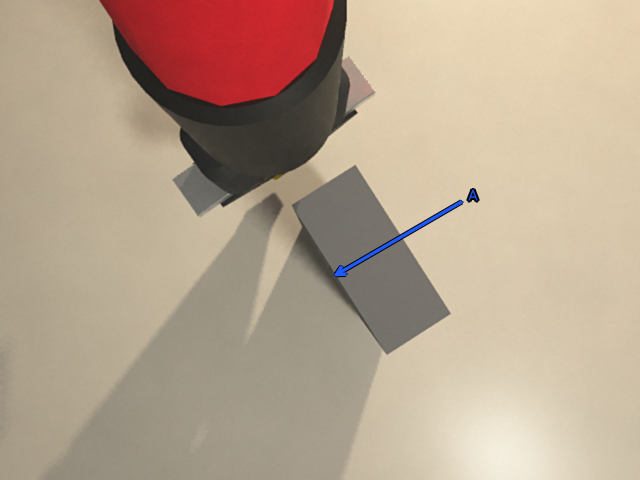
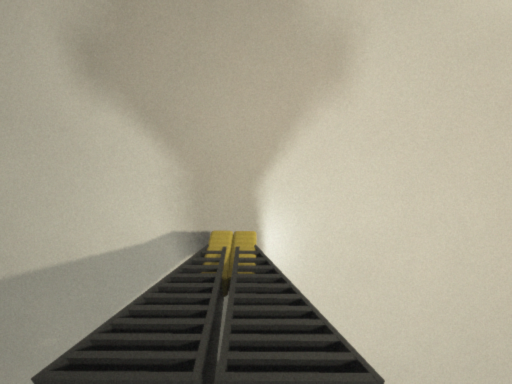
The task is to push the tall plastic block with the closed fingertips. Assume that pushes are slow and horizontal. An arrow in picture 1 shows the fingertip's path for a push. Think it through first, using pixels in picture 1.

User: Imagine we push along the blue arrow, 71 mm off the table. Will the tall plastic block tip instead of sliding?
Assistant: Center of mass: [358, 259]
Path: [461, 202] to [336, 274]
The push is 71 mm up, and the edge of the base is 14 mm past the center of mass.
Tipping takes table friction over about 0.2, and most tables have more.
Answer: Yes
